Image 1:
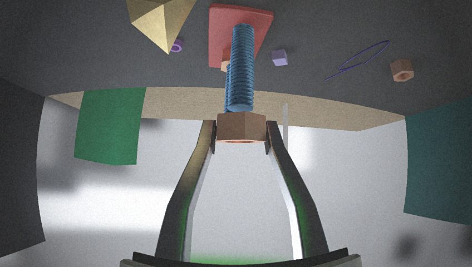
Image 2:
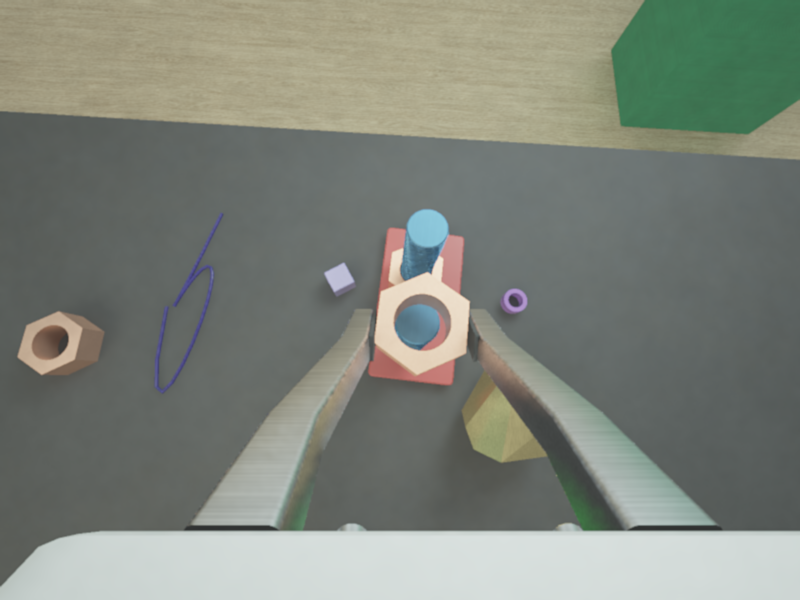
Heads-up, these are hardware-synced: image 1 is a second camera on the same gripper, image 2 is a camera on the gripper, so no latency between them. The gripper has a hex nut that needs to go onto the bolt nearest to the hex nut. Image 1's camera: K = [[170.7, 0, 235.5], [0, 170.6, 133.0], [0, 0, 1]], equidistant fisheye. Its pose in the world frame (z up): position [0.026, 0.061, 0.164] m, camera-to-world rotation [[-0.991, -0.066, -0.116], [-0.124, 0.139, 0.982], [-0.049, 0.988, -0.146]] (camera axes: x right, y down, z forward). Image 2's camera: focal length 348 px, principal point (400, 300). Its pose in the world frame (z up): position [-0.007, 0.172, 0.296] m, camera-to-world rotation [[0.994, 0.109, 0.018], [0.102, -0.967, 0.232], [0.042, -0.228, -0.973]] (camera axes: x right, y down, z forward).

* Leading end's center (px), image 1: (239, 117)
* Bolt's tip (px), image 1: (240, 109)
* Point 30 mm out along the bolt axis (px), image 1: (238, 143)
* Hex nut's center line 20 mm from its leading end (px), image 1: (239, 141)
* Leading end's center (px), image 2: (419, 329)
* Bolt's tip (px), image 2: (417, 321)
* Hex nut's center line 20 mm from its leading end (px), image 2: (422, 321)
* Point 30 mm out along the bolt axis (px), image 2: (424, 310)
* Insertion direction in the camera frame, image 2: [-0.04, 0.23, 0.97]
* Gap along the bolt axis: 8.9 mm
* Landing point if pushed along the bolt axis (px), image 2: (418, 332)
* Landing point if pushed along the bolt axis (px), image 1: (240, 107)

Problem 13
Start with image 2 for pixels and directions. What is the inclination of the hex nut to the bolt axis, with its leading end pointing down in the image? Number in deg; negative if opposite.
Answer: 1

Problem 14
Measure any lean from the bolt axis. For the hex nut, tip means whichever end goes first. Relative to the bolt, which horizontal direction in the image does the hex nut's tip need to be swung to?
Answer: Left

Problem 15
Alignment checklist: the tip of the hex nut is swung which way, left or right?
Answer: right

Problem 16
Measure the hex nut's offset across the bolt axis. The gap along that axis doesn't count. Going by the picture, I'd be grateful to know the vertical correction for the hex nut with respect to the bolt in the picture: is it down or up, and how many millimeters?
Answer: Up, 5.3 mm

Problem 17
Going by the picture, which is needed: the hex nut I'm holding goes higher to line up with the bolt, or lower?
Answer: higher

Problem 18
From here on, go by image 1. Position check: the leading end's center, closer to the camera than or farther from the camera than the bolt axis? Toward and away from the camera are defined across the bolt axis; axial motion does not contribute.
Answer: Closer

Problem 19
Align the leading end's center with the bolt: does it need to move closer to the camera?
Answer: No
